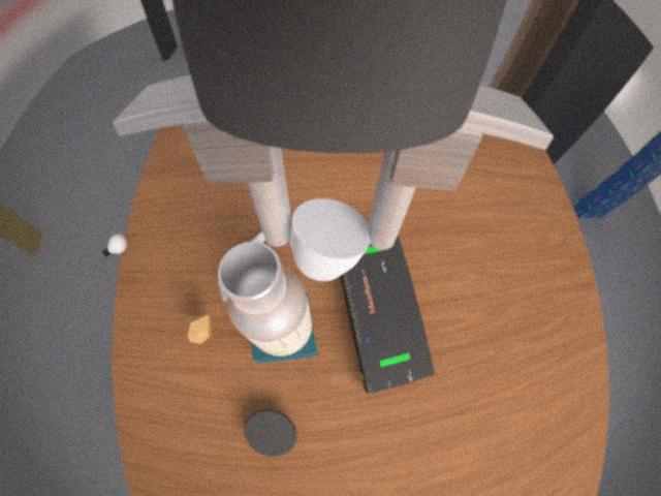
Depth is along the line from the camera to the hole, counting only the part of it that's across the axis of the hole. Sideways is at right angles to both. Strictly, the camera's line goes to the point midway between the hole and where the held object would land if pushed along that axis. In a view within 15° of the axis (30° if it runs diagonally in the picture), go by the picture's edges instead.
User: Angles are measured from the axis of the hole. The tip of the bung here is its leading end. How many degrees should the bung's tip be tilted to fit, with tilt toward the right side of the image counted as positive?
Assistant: 16°

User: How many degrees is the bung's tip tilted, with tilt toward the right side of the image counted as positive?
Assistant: -16°

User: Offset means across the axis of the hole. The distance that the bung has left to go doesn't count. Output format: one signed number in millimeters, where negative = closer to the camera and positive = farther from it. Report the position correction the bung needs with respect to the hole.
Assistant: 15.7

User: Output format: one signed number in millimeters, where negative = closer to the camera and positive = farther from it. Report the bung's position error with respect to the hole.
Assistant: -15.7

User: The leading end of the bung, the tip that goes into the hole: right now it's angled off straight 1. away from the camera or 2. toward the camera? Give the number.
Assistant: 2

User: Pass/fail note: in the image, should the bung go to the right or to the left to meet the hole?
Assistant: To the left

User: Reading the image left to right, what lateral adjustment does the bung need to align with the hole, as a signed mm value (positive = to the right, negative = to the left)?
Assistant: -37.8 mm
